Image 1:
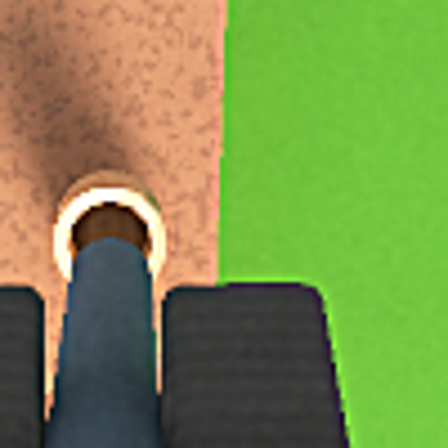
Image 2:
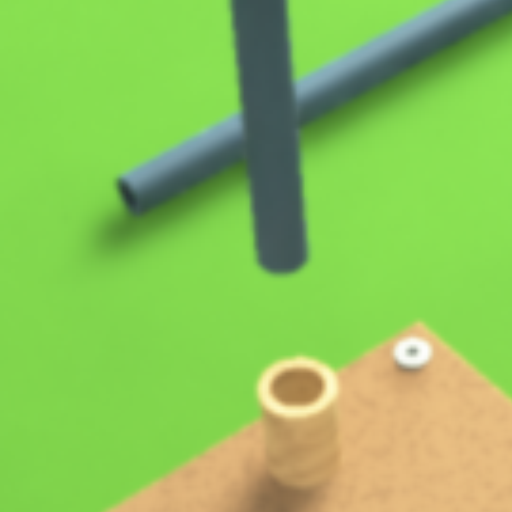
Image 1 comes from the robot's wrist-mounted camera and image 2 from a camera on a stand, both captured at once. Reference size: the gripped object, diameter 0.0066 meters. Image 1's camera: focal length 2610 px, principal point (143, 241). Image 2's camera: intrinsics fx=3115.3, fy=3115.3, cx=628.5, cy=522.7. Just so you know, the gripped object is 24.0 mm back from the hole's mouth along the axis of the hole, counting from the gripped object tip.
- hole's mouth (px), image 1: (110, 243)
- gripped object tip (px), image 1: (110, 279)
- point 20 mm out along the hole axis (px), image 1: (110, 275)
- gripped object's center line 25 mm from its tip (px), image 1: (108, 330)
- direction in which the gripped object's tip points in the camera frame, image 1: [-0.01, -0.13, 0.99]
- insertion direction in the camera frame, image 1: [-0.02, -0.13, 0.99]
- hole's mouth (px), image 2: (297, 387)
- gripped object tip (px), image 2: (282, 256)
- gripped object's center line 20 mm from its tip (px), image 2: (271, 136)
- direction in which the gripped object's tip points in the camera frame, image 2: [-0.02, 0.65, 0.76]
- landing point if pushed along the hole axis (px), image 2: (295, 388)
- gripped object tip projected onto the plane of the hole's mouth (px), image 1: (109, 239)
